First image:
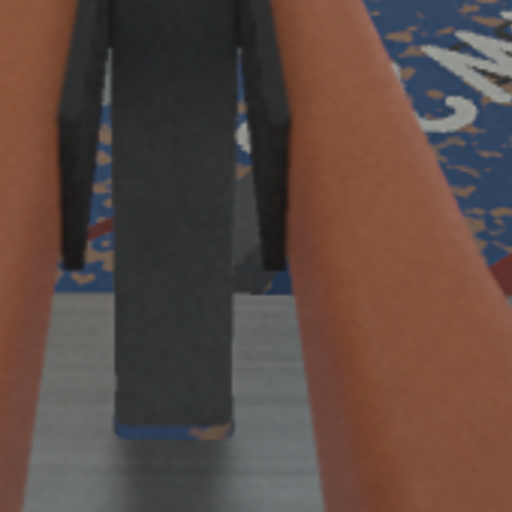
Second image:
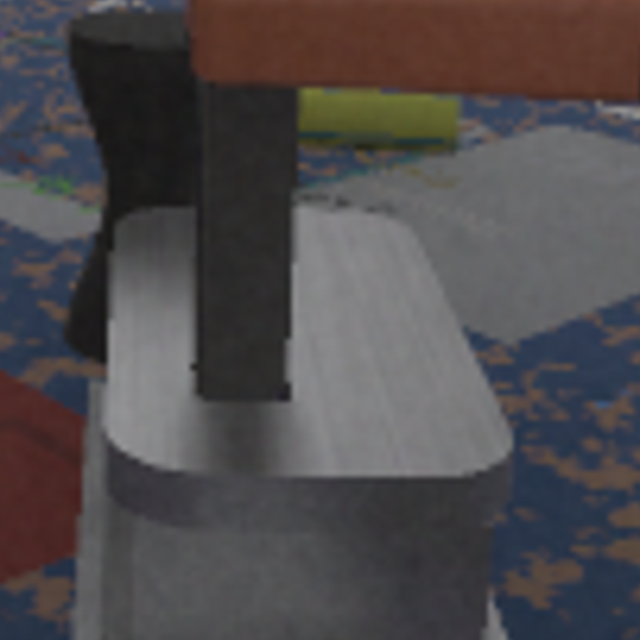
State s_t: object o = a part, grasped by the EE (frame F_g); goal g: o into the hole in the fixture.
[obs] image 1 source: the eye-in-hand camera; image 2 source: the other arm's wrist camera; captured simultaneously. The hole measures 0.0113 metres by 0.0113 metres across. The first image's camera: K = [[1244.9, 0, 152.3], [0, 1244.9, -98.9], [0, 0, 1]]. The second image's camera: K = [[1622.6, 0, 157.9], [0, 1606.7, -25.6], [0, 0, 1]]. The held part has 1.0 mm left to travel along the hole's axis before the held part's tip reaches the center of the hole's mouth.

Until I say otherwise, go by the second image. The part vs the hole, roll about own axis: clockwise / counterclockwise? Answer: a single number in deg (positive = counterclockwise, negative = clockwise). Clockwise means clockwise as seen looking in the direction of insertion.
0
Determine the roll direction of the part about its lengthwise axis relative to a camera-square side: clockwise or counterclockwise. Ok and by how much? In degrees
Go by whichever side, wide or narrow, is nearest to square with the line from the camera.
Can't tell exactly from this view: somewhere between 19 deg clockwise and 13 deg counterclockwise. I'd look again from closer, or from another side.
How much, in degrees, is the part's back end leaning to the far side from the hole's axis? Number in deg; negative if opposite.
0
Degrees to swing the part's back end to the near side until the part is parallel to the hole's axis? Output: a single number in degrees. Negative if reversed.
0
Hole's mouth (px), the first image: (173, 396)
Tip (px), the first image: (173, 385)
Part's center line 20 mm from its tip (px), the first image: (173, 204)
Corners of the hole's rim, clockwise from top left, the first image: (117, 356), (230, 356), (235, 440), (112, 439)
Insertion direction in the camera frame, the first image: [0.00, 0.94, 0.33]
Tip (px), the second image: (238, 371)
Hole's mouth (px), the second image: (240, 379)
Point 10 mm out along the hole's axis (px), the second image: (243, 299)
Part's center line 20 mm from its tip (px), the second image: (244, 208)
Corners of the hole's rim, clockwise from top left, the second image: (190, 358), (284, 360), (293, 402), (193, 400)
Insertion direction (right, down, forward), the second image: [-0.03, 0.98, 0.18]
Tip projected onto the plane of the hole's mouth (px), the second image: (238, 380)
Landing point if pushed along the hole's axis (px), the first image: (173, 394)
